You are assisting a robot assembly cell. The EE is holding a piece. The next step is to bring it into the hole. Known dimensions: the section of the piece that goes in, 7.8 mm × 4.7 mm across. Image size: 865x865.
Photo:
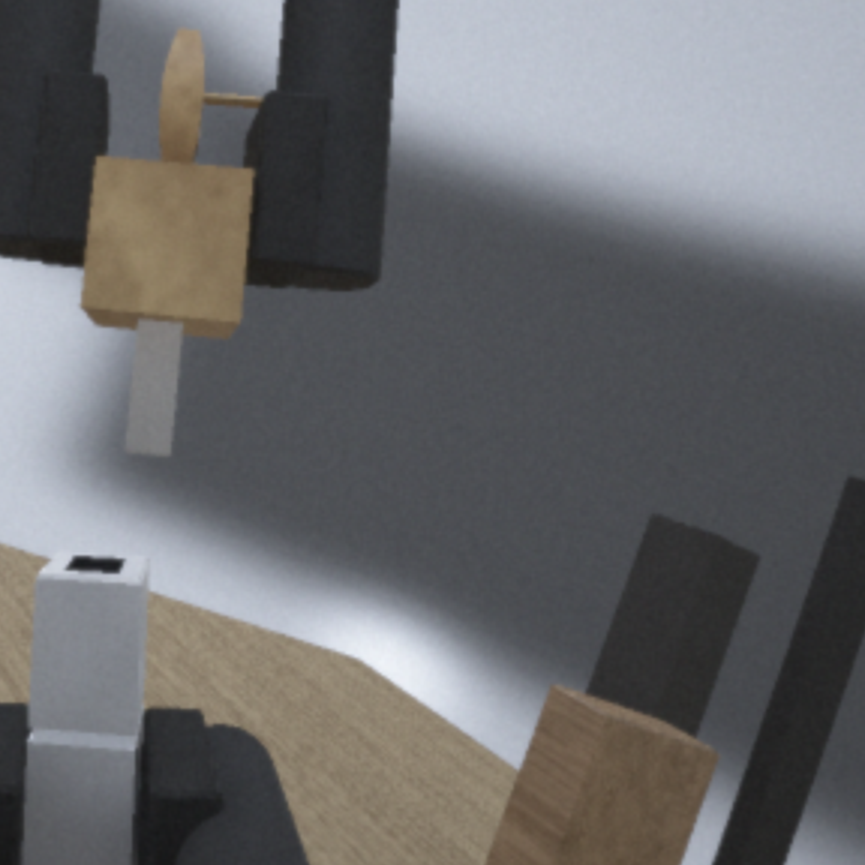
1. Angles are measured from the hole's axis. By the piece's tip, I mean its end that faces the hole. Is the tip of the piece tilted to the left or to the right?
The tip is tilted to the left.

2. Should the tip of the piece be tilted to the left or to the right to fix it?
The tip should be tilted to the right.

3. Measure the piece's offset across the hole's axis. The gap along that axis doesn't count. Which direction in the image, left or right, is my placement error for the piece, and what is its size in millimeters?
Right, 5.1 mm

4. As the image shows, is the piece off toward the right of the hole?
Yes

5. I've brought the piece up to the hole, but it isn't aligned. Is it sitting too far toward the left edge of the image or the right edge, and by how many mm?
The right edge, 5.1 mm
